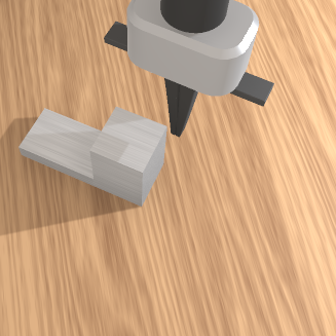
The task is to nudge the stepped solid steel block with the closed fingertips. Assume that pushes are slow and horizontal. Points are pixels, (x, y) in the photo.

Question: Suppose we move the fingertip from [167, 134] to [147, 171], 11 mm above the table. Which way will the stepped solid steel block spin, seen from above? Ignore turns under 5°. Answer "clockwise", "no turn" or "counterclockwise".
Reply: clockwise
